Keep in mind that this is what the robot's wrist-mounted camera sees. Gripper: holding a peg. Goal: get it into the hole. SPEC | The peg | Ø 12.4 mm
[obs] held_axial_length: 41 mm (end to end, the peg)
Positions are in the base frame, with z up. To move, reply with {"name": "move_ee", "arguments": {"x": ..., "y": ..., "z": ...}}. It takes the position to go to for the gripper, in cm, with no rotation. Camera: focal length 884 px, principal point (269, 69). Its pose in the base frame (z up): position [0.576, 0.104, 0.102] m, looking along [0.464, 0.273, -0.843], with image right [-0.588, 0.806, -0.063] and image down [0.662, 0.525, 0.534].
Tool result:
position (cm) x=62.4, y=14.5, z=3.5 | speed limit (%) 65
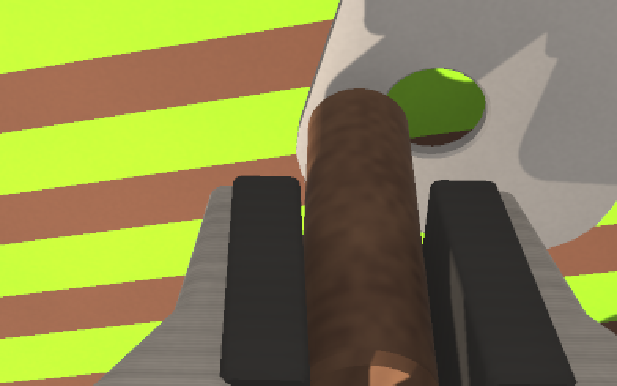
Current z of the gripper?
3.5 cm
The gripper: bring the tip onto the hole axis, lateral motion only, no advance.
{"name": "move_ee", "arguments": {"x": 61.8, "y": 15.3, "z": 3.5}}
